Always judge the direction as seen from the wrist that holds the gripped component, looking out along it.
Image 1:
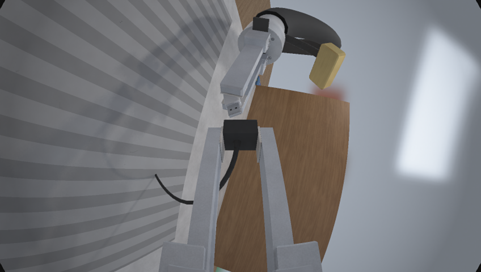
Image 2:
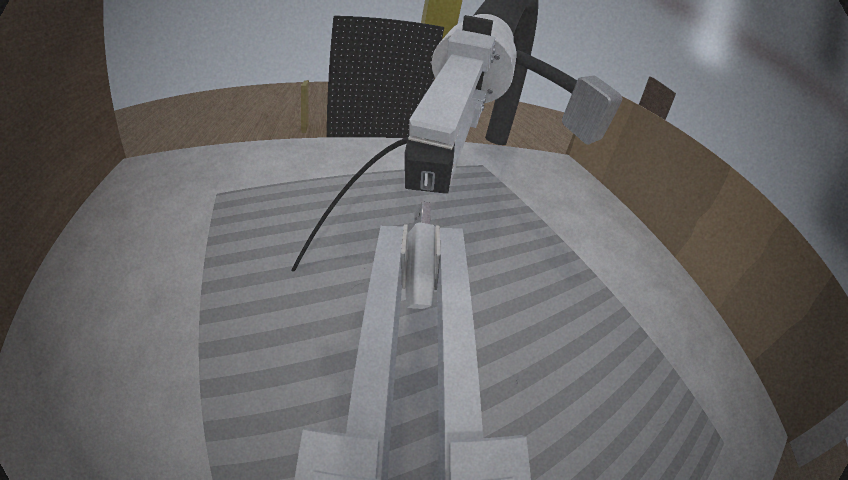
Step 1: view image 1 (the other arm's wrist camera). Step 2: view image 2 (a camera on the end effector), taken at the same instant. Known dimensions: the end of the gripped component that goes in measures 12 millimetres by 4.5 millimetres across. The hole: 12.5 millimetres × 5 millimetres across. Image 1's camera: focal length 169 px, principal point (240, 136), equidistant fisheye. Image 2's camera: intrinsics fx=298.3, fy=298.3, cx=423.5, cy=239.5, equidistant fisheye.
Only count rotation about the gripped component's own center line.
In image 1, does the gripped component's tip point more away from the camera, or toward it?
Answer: toward
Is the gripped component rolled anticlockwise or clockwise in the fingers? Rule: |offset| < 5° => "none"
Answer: clockwise
